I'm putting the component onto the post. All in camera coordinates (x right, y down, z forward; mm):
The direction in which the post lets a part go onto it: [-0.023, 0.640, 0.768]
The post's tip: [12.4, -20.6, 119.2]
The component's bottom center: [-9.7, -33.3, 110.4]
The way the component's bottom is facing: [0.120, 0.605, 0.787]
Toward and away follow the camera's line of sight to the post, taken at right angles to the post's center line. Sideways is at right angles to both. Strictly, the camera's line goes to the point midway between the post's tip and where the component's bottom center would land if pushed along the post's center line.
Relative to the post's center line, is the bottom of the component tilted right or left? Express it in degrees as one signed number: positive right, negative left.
+8

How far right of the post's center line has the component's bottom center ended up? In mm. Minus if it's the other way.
-22.5

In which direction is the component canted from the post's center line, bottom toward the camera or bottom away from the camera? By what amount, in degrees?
3 degrees away

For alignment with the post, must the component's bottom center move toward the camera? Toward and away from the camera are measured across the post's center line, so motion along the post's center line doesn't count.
yes
